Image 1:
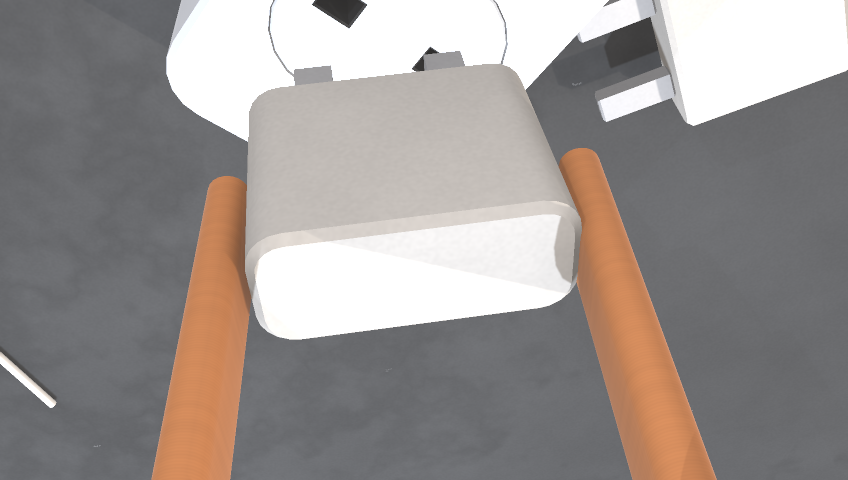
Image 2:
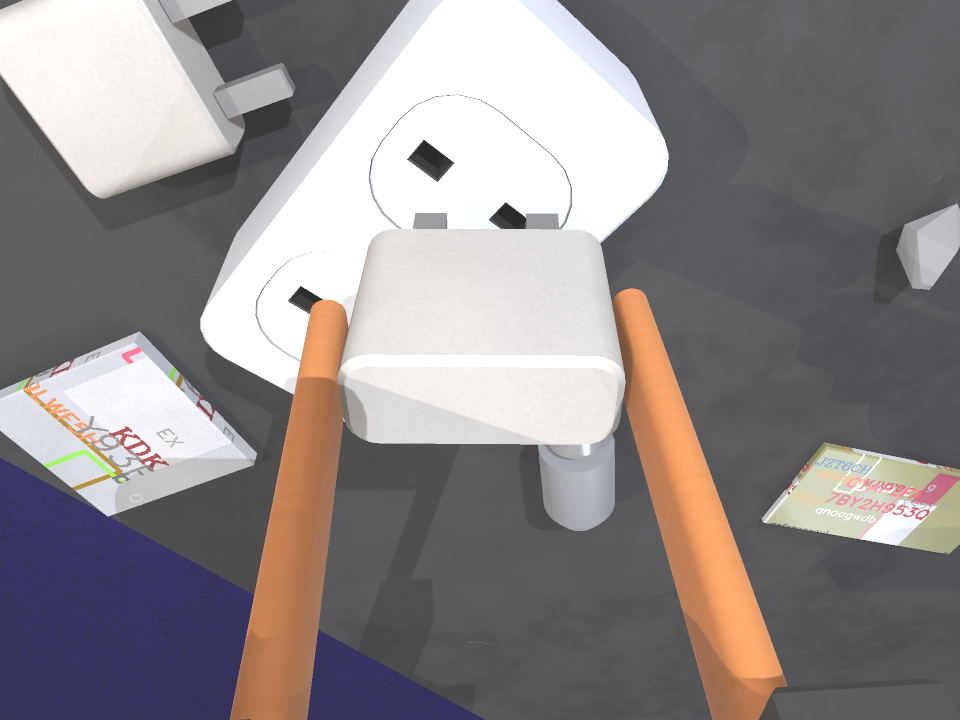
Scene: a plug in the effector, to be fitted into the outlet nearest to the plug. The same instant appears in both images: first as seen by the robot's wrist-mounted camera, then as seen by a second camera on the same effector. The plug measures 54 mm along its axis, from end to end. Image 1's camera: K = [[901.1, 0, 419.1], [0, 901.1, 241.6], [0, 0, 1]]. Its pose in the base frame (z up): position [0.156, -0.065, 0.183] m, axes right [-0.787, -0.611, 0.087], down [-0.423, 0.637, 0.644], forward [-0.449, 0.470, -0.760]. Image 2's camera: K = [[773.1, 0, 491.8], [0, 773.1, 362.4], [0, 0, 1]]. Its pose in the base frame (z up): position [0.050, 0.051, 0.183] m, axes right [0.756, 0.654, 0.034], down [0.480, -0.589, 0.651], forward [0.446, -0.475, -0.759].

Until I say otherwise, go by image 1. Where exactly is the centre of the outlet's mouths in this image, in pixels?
[390, 37]
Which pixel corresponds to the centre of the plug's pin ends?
[378, 68]
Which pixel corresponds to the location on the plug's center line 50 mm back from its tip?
[414, 259]
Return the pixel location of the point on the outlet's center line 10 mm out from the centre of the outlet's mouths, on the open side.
[393, 65]
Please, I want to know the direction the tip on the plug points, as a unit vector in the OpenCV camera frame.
[-0.13, -0.64, 0.76]
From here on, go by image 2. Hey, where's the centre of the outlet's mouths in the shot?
[472, 192]
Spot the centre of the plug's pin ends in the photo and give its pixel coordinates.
[486, 220]
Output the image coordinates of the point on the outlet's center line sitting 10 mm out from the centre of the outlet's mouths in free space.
[472, 216]
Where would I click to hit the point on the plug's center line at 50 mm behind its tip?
[481, 390]
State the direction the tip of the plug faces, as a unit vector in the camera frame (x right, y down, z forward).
[0.01, -0.65, 0.76]
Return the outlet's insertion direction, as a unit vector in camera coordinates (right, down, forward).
[-0.03, -0.65, 0.76]
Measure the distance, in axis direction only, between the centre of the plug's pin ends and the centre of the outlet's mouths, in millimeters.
11.4 mm
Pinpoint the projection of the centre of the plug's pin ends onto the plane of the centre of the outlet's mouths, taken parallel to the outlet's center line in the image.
[485, 193]
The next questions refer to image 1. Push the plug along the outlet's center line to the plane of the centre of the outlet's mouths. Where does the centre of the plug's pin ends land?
[374, 37]
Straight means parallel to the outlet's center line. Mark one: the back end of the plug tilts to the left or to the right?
right
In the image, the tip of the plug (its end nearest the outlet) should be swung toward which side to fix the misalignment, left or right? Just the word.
right
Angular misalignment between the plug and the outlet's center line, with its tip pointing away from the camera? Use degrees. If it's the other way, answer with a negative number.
0
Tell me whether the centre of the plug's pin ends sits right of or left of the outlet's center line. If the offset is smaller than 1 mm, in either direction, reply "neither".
left
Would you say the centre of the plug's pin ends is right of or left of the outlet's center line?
left
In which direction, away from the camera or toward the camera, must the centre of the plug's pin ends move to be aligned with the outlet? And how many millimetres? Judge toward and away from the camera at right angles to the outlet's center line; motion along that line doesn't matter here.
away, 0.4 mm
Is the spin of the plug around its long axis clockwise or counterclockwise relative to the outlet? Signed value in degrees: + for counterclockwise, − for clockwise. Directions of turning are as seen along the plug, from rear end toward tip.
41
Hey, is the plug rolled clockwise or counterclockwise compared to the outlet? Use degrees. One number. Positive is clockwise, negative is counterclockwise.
-41
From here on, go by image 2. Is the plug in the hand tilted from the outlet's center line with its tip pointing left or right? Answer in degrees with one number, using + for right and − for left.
2
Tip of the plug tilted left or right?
Right
